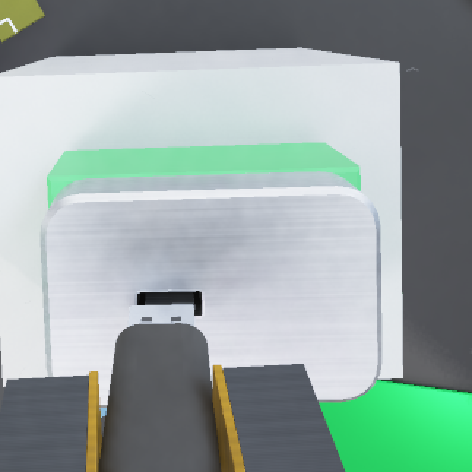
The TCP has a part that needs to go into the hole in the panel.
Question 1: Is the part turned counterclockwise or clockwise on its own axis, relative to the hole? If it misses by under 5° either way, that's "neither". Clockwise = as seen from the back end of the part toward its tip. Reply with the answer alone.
neither
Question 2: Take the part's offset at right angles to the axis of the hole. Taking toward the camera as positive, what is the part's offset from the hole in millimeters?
-1 mm
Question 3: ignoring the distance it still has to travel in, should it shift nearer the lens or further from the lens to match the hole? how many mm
nearer the lens, 1 mm
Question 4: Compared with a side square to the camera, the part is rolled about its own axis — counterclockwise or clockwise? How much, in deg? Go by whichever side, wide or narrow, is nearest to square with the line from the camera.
3° counterclockwise
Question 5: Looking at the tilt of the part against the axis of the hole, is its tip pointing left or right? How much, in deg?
1° right
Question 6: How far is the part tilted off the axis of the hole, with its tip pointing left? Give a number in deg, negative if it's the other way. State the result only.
-1
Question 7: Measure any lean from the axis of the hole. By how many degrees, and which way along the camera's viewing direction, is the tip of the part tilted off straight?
4° toward the camera
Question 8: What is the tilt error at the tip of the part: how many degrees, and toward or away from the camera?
4° toward the camera
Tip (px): [162, 315]
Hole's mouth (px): [169, 304]
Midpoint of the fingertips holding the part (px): [156, 410]
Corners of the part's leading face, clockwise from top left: [129, 305], [193, 304], [194, 326], [130, 327]
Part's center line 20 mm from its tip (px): [161, 376]
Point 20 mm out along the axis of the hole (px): [172, 352]
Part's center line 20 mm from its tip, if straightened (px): [163, 367]
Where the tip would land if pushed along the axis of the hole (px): [161, 309]
